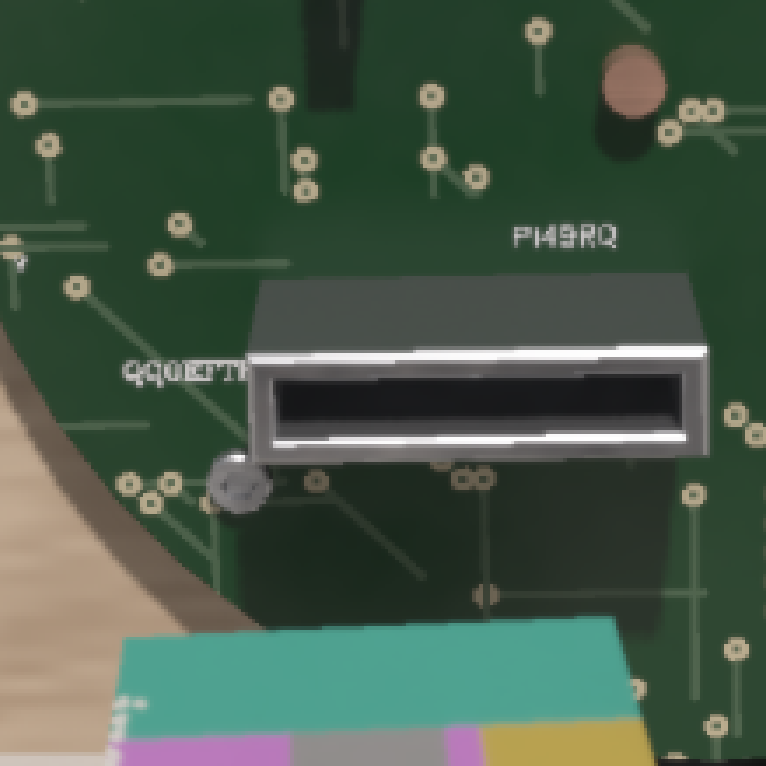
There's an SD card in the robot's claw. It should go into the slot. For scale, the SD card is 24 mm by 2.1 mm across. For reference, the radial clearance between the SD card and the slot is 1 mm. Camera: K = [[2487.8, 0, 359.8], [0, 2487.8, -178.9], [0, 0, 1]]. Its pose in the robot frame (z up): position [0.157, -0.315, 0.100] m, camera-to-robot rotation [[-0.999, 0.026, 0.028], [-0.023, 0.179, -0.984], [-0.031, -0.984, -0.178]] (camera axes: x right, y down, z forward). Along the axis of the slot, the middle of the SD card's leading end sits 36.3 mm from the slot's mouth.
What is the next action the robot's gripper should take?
Tilt the SD card's tail end 3° left and 3° farther from the camera, pivoting on its leading end. Shift the SD card 6 mm right and 3 mm farther from the camera. Then guide it straight in.
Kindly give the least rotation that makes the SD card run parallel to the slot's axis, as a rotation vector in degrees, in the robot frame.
[-3, 0, -3]
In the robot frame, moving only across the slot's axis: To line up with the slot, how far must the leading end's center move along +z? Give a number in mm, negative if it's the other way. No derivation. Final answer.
-4
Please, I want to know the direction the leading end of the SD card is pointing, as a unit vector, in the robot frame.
[0.05, -1.00, -0.05]
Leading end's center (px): [369, 645]
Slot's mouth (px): [477, 408]
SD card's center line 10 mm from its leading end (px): [376, 746]
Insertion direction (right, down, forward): [0.03, -0.18, 0.98]
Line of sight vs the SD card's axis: 26°
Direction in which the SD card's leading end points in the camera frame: [-0.03, -0.13, 0.99]
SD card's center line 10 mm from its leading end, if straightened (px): [363, 756]
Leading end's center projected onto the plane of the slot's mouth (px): [384, 357]
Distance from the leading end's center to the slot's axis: 7 mm
